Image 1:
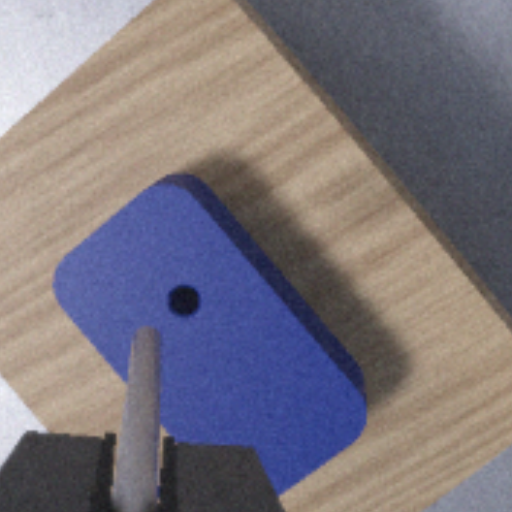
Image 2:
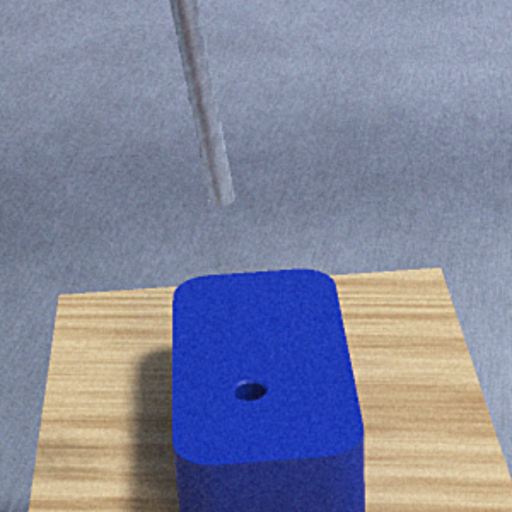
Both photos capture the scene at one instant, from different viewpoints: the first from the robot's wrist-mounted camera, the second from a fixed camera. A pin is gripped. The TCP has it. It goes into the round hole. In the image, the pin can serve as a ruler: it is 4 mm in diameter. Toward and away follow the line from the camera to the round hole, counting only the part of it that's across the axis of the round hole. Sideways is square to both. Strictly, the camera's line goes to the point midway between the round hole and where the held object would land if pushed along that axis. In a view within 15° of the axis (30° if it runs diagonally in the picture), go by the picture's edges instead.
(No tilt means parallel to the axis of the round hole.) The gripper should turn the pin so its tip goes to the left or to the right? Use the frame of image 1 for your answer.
So the tip goes to the right.
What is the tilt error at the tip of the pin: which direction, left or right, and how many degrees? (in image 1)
Left, 8°
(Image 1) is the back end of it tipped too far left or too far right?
right
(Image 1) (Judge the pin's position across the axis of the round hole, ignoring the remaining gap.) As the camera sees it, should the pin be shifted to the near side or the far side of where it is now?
the far side
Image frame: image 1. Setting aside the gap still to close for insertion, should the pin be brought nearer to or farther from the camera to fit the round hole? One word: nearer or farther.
farther
